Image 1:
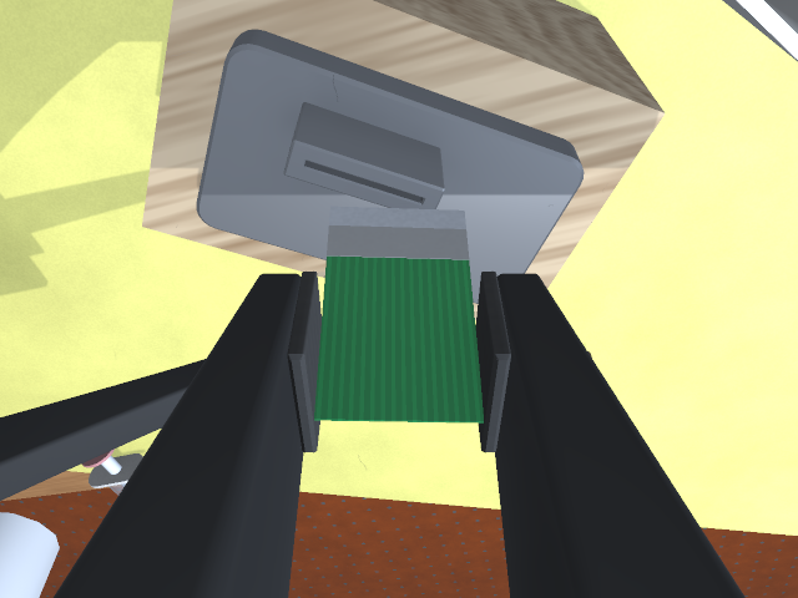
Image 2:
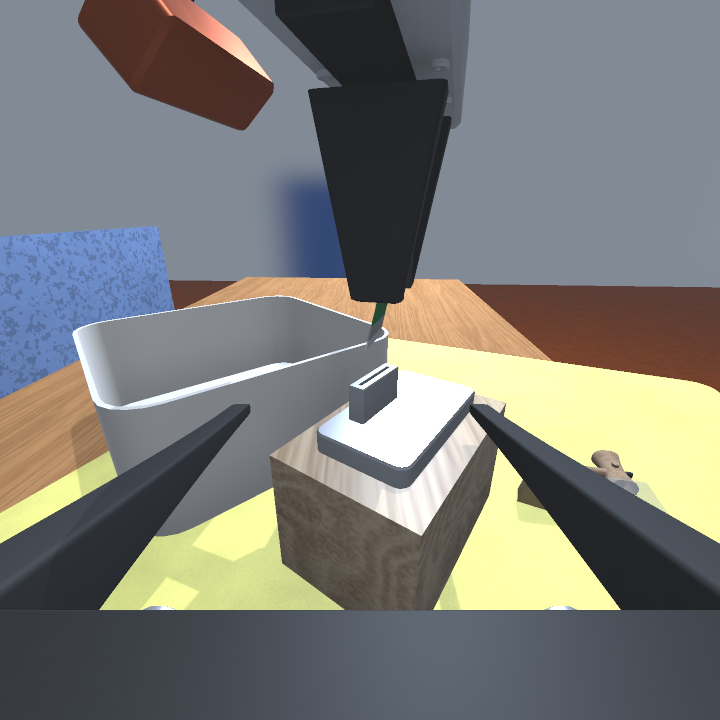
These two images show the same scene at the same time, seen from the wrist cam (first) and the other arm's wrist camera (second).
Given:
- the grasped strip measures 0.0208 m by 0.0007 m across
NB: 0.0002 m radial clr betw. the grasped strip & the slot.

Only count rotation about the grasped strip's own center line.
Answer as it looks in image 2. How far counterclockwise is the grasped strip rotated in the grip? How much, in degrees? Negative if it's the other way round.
-3
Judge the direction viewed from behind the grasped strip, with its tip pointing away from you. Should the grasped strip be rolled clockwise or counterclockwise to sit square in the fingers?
Counterclockwise
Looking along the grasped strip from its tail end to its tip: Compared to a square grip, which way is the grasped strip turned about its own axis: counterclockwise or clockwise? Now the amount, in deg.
Clockwise, 3°
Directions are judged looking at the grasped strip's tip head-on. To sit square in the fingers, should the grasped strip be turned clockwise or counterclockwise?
Clockwise
